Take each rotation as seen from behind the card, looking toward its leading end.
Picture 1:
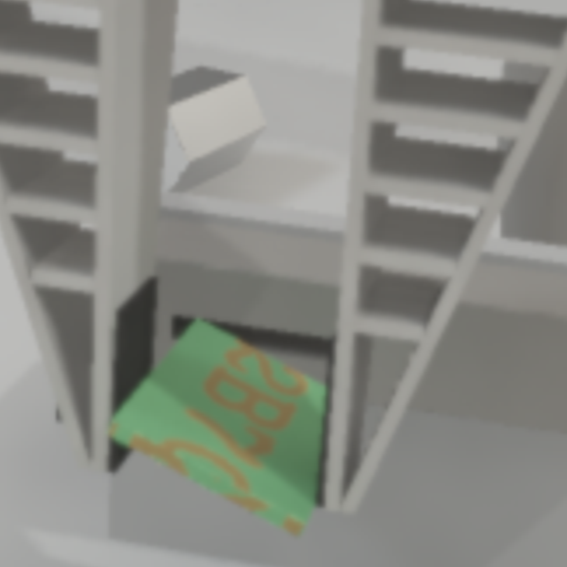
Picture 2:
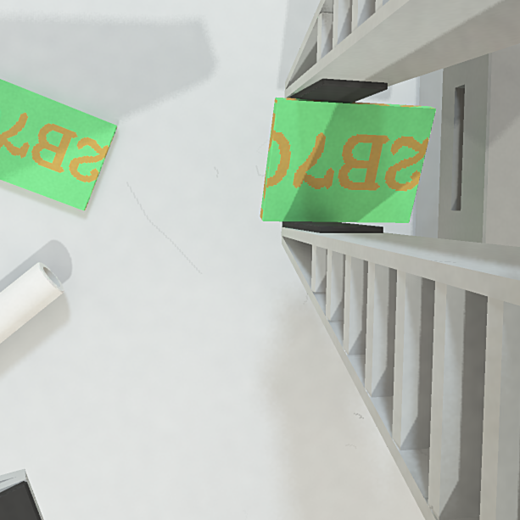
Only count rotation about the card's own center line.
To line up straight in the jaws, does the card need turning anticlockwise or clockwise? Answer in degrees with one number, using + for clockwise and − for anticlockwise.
-21
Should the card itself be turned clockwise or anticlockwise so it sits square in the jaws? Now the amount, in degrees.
anticlockwise, 21°
